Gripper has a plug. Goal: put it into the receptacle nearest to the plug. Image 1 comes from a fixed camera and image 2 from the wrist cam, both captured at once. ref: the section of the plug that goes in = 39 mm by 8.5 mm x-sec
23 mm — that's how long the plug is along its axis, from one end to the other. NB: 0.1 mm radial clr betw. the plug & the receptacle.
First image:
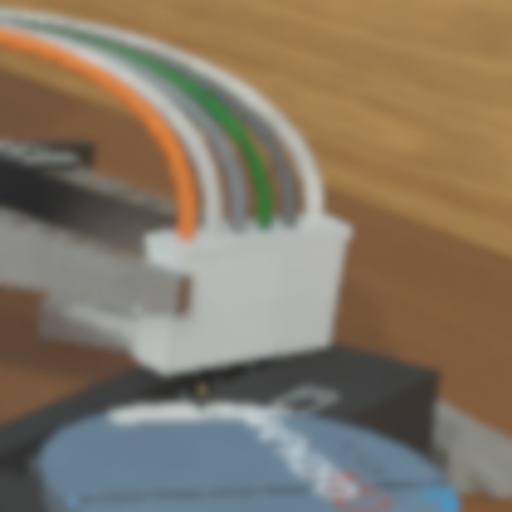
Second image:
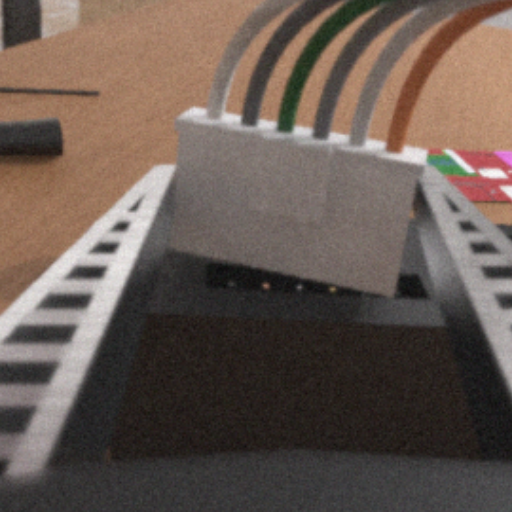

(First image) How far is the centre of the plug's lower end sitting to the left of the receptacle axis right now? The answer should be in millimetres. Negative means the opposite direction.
-3.3

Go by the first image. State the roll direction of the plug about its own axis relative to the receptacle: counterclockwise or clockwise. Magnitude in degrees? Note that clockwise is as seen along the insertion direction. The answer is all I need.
clockwise, 19°

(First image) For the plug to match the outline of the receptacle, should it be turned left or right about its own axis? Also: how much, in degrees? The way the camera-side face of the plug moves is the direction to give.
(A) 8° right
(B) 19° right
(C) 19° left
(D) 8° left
B

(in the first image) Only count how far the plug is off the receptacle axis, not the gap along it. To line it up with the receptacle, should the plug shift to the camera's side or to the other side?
the camera's side

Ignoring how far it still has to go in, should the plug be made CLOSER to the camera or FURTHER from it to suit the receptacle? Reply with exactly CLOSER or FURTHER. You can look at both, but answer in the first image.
CLOSER

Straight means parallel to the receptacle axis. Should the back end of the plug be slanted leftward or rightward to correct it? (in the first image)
It should be slanted leftward.

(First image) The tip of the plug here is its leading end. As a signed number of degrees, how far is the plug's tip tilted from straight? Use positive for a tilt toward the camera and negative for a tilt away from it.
-3°

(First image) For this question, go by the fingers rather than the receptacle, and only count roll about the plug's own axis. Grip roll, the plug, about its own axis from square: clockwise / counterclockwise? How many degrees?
clockwise, 12°
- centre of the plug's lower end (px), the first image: (232, 351)
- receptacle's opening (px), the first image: (211, 374)
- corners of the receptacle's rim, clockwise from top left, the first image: (132, 394), (245, 344), (286, 356), (174, 407)
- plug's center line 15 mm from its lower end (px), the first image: (244, 274)
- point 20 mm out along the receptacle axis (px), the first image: (221, 269)
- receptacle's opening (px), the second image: (317, 281)
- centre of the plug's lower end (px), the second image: (284, 263)
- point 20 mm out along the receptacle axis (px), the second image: (334, 177)
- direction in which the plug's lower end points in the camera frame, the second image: [-0.13, 0.93, 0.34]
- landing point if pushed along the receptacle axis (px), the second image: (282, 278)
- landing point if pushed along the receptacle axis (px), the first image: (230, 367)

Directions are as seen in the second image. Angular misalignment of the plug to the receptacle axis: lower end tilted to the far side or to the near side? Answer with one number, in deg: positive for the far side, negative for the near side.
-4

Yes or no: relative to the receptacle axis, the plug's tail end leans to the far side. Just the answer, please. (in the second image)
yes
